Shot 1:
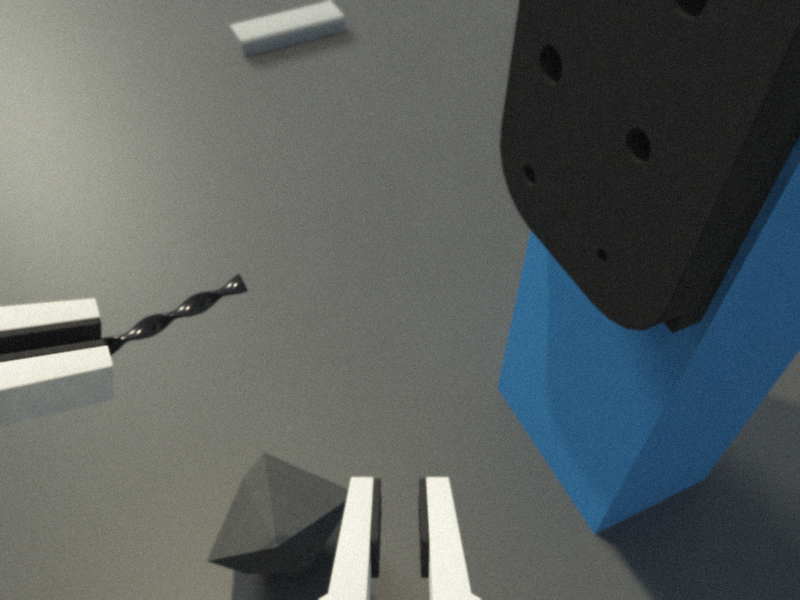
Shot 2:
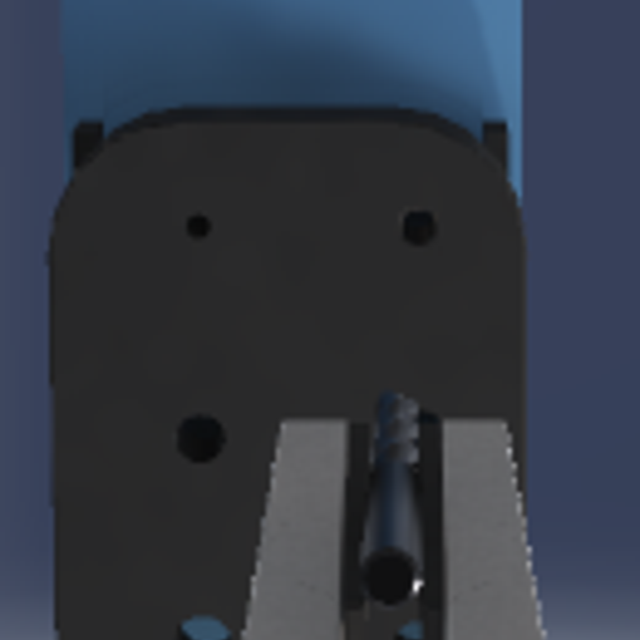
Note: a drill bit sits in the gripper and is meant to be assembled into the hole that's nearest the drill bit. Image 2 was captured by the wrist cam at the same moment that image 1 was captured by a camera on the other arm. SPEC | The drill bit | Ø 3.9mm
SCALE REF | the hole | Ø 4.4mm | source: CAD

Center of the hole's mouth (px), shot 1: [529, 174]
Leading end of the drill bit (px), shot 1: [243, 282]
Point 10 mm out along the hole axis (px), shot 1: [489, 187]
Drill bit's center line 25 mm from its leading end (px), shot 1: [120, 340]
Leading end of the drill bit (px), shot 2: [398, 406]
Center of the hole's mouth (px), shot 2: [418, 226]
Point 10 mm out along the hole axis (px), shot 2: [419, 250]
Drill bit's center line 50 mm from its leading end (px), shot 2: [391, 540]
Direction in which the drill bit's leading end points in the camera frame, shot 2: [0.01, 0.06, 1.00]
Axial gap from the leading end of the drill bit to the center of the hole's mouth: 65.7 mm
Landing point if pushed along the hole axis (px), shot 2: [397, 213]
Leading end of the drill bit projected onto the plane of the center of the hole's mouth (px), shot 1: [534, 188]
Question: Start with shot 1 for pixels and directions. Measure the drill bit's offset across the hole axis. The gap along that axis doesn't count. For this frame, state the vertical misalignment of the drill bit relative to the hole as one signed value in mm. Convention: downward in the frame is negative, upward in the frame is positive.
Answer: -3.0 mm
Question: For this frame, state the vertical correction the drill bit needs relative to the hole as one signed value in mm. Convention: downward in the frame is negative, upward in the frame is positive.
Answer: +3.0 mm
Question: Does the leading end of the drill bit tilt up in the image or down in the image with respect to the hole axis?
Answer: Up
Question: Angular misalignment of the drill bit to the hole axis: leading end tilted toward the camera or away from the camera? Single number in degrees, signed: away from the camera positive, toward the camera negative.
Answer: -7
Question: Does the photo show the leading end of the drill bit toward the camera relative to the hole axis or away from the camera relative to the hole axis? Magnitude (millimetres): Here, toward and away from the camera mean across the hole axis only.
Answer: Toward, 0.5 mm
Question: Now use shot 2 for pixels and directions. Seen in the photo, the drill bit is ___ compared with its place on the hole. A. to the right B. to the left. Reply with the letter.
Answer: B
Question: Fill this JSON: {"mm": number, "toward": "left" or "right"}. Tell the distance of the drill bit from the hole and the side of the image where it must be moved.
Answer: {"mm": 2.5, "toward": "right"}
